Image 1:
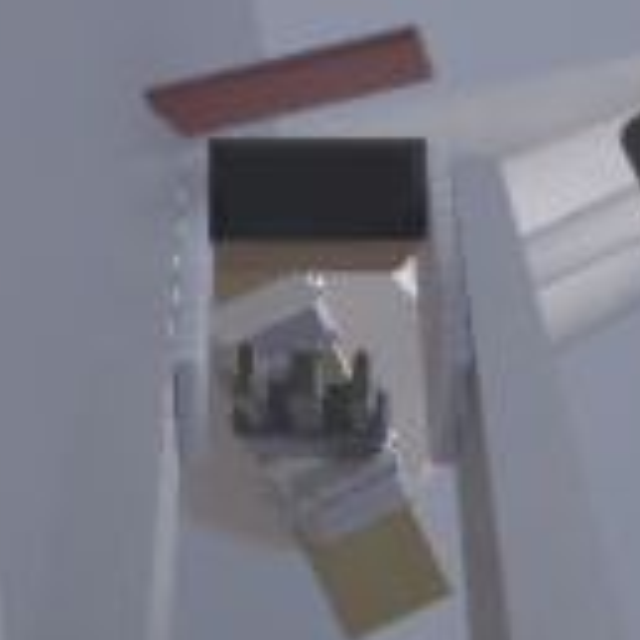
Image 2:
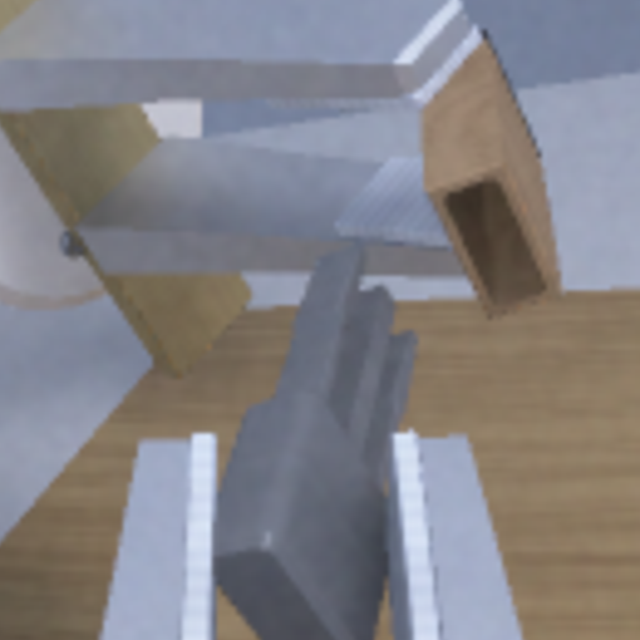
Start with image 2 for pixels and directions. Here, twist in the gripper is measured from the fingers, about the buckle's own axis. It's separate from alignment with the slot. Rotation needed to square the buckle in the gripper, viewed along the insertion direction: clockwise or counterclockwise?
Clockwise
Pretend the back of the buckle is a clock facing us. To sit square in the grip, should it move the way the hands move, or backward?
It should move the way the hands move, 29°.
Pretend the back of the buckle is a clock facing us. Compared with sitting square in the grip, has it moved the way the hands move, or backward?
It has moved backward, 29°.
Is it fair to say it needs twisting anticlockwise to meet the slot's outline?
No
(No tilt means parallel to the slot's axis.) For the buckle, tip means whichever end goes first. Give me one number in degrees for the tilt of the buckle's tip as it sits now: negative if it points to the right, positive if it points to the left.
-8°
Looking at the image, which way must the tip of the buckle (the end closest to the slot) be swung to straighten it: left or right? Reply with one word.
left
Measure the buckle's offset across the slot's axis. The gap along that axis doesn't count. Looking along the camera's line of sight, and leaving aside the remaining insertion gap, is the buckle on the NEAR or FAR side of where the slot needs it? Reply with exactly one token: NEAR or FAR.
FAR
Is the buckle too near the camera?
No
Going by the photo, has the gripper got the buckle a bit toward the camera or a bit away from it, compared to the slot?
A bit away from the camera, 6.0 mm.
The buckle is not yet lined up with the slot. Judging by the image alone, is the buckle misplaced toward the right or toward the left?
Toward the left
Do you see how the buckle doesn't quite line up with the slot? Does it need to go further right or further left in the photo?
It needs to go further right.
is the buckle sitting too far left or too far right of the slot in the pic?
too far left
